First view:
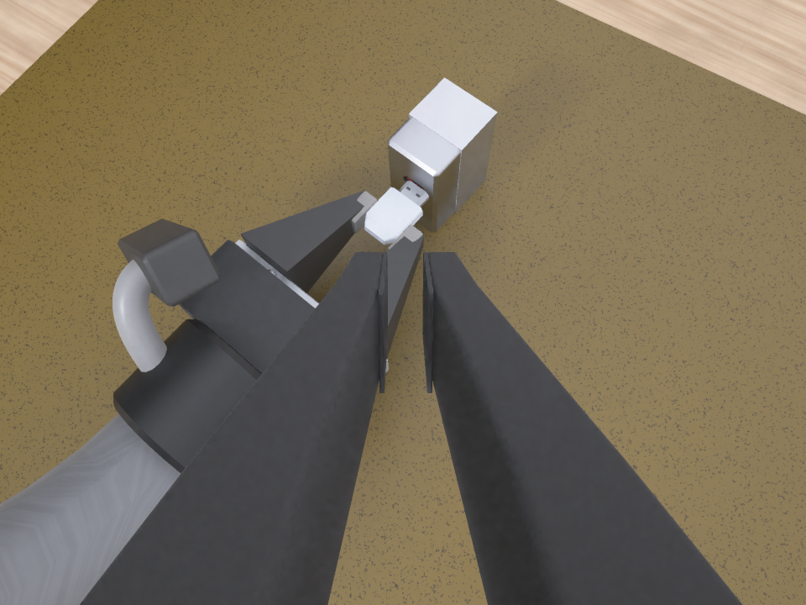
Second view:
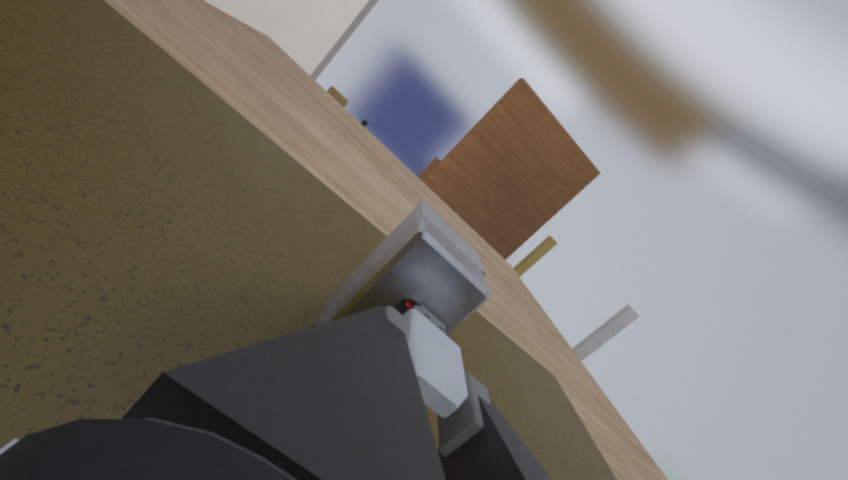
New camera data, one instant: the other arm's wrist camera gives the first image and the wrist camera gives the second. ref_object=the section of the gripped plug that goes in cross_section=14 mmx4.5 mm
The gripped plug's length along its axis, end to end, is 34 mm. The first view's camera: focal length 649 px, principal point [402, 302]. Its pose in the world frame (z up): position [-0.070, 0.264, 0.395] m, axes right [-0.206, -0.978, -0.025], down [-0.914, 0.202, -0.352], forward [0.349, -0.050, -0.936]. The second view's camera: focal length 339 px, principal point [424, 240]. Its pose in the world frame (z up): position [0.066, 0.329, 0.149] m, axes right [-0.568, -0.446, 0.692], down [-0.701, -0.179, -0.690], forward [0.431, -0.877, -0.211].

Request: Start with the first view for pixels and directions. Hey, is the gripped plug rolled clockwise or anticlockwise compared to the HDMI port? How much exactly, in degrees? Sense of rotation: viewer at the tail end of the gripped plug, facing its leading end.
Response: 0°
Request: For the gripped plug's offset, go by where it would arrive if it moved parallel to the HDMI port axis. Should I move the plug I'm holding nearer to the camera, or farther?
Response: I should move it farther.
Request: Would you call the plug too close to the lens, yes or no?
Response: Yes
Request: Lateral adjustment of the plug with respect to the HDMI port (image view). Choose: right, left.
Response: Left
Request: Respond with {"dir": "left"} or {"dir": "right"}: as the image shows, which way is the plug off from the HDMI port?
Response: {"dir": "right"}
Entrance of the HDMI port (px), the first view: [415, 185]
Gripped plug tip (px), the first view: [418, 188]
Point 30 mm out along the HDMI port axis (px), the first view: [376, 226]
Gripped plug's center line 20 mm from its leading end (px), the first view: [392, 215]
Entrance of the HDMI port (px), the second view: [418, 314]
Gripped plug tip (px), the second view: [429, 319]
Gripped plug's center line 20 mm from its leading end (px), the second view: [430, 358]
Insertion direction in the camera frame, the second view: [0.00, -0.29, 0.96]
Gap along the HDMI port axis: 1.2 mm
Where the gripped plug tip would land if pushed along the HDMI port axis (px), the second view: [428, 317]
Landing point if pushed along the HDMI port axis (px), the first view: [420, 186]
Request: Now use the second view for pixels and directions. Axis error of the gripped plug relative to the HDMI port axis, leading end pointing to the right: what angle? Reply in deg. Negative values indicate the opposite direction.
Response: 0
